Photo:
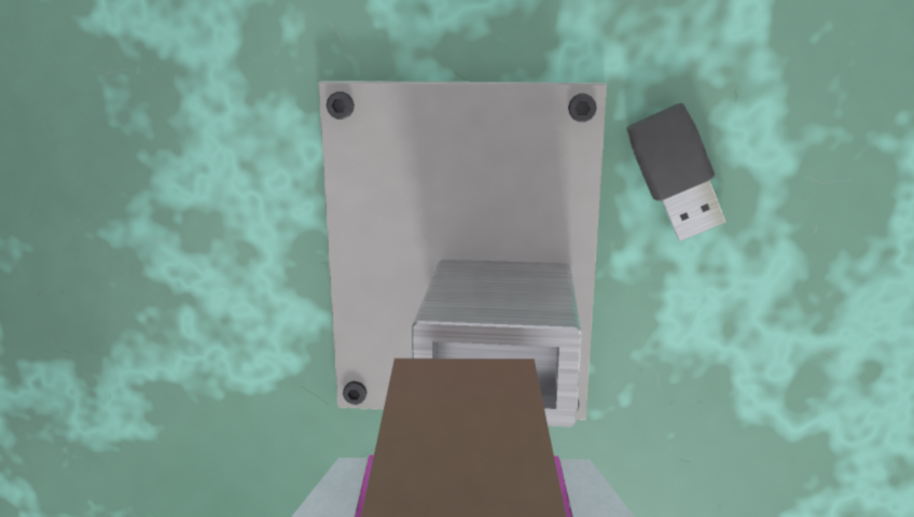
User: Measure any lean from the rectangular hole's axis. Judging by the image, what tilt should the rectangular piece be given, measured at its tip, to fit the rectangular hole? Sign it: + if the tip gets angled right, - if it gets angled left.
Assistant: 5°
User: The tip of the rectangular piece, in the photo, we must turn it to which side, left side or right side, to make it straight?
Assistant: right
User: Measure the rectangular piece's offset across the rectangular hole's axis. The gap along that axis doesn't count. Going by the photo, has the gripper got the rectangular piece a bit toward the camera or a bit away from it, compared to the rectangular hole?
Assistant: A bit toward the camera, 3.1 mm.
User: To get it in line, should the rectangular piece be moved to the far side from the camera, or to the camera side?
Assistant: To the far side from the camera, 3.1 mm.
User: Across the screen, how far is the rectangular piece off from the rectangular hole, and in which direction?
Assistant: 5.5 mm to the left
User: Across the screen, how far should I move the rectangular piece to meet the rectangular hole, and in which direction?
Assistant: 5.5 mm to the right
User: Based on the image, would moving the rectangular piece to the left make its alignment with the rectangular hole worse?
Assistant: Yes
